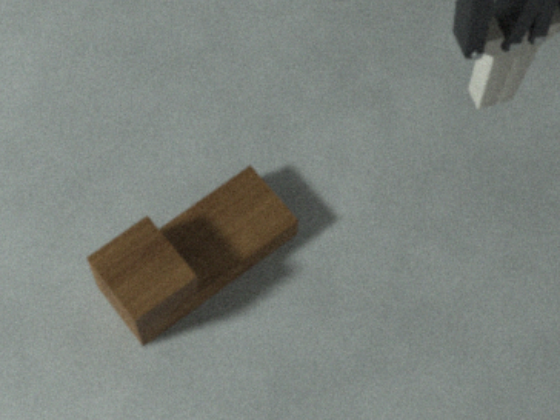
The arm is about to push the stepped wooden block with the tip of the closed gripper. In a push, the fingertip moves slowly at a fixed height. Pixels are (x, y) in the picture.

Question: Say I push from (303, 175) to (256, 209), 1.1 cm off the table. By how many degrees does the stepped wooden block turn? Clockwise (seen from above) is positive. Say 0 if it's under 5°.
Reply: 0
